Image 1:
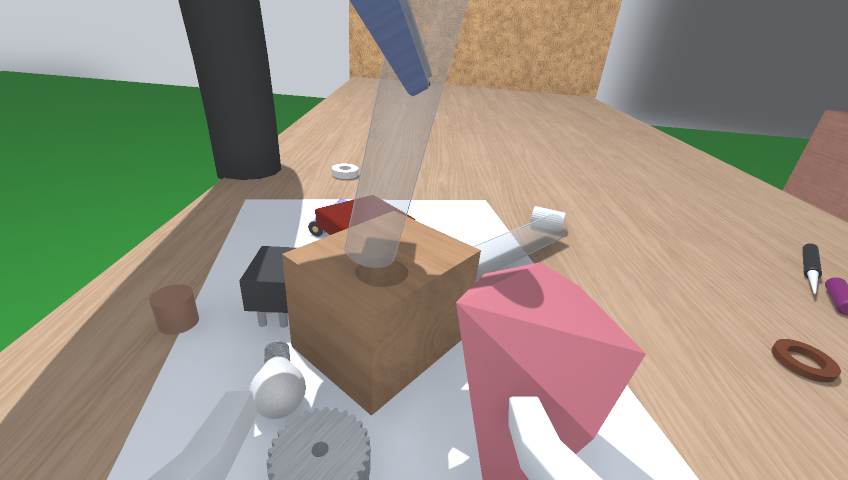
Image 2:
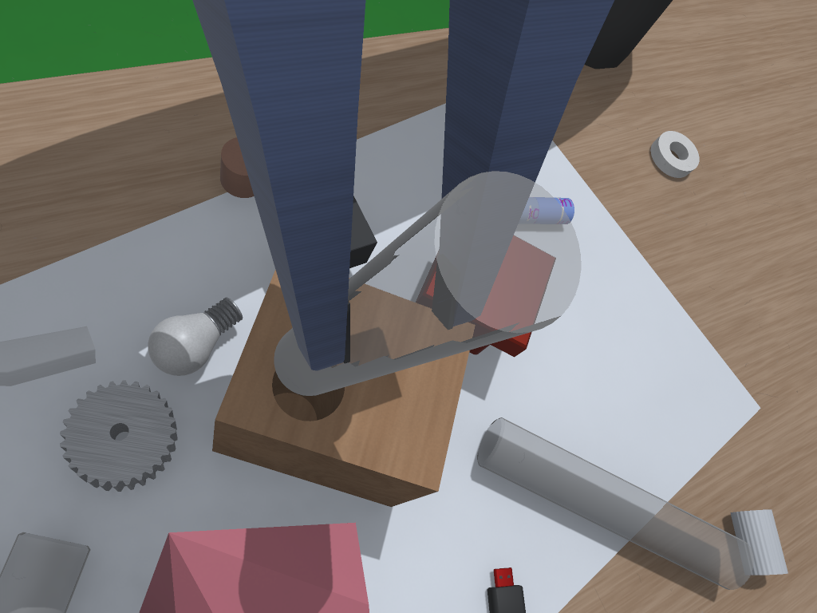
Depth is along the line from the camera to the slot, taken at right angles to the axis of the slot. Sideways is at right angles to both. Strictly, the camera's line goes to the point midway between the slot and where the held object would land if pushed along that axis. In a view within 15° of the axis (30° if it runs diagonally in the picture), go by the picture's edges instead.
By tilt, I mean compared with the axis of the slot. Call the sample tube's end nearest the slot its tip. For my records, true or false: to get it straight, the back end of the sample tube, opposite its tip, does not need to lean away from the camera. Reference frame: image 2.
False
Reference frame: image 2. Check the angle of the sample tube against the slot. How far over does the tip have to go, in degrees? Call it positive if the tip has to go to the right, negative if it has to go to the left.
+8°
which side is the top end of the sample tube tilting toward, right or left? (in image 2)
right
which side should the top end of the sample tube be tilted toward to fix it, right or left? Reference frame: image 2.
left
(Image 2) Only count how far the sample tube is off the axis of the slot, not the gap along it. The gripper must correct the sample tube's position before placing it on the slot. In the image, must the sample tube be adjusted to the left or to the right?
To the right
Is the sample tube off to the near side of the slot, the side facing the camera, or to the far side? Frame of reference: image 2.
far
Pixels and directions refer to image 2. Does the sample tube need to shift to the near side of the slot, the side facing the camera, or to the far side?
near
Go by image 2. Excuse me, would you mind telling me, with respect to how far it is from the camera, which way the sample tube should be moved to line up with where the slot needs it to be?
Nearer the camera
